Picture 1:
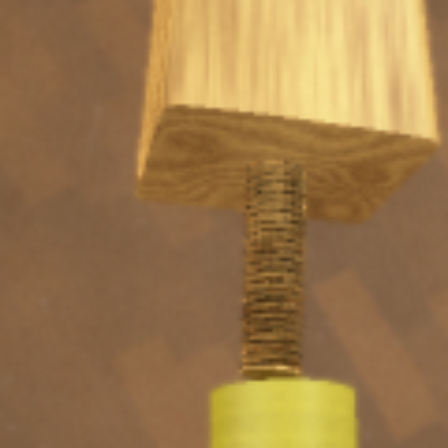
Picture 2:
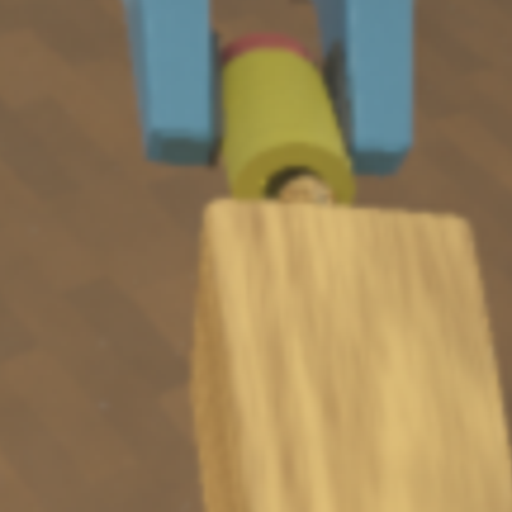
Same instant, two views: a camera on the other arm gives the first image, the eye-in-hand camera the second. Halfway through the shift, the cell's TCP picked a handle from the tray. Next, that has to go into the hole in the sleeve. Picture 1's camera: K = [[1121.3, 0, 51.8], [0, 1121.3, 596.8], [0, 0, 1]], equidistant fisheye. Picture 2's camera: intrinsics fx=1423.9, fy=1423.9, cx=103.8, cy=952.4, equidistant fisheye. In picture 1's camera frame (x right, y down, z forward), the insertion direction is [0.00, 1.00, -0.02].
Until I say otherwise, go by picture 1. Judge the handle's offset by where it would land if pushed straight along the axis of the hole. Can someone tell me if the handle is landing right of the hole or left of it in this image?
It's landing left of it.
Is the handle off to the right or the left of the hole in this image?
The left
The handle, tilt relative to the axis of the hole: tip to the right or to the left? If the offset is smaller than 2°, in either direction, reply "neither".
Left
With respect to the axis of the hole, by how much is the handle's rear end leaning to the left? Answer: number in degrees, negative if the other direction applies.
-4
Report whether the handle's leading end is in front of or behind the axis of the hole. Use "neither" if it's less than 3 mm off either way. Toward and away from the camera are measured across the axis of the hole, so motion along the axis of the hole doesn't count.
neither
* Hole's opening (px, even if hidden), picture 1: (282, 394)
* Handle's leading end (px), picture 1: (270, 376)
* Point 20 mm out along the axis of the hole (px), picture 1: (274, 191)
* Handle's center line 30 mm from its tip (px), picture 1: (277, 82)
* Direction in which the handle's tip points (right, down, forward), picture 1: [-0.06, 1.00, 0.01]
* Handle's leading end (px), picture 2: (307, 198)
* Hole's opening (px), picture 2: (294, 192)
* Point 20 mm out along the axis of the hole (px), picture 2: (322, 304)
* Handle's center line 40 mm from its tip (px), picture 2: (345, 444)
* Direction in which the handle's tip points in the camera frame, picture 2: [0.01, -0.89, 0.45]
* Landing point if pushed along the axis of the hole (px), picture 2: (304, 190)
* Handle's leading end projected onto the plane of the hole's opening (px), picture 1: (271, 393)
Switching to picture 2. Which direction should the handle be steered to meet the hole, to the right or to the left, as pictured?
It should be steered to the left.
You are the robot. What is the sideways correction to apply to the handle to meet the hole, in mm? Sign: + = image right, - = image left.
-1.2 mm
